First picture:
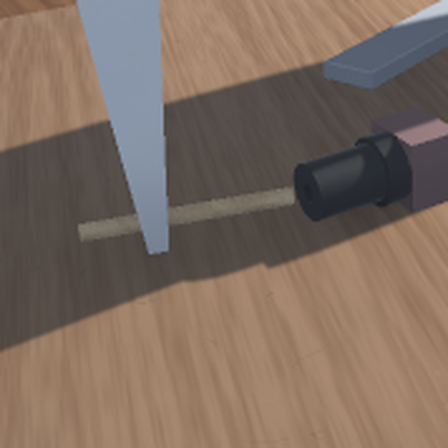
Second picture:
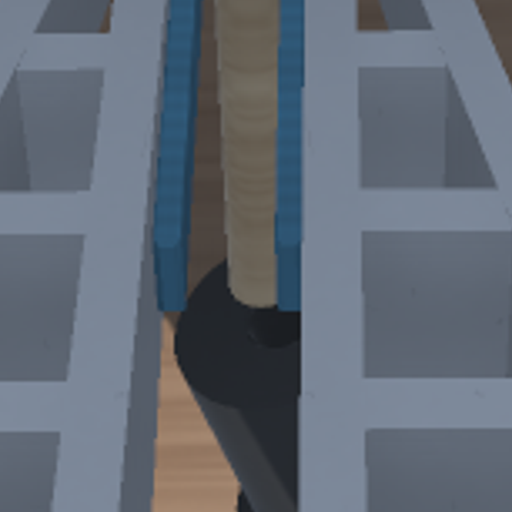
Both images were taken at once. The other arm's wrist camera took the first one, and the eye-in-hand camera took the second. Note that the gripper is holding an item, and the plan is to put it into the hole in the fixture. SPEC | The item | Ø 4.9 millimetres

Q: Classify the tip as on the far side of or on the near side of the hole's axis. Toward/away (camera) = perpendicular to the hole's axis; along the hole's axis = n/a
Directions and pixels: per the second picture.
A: Near side
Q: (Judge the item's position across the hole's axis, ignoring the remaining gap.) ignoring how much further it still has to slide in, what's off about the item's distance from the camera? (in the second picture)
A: it's too close
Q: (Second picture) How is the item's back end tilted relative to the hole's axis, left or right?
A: Right
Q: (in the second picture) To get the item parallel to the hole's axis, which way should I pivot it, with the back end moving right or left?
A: Left
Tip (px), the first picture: [293, 195]
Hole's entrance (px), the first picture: [307, 192]
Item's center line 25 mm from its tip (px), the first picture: [206, 210]
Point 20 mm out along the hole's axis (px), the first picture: [244, 213]
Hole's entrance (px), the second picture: [281, 317]
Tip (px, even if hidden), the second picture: [262, 286]
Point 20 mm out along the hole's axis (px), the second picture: [195, 137]
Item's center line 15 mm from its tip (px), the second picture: [256, 142]
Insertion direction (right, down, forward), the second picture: [0.30, 0.74, 0.61]
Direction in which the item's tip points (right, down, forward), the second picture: [0.01, 0.77, 0.63]
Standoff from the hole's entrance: 4.5 mm
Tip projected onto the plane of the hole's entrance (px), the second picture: [280, 324]
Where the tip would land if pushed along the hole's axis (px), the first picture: [307, 190]
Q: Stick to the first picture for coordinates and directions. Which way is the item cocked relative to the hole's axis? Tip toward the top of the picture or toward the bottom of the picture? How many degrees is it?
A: 8 deg down
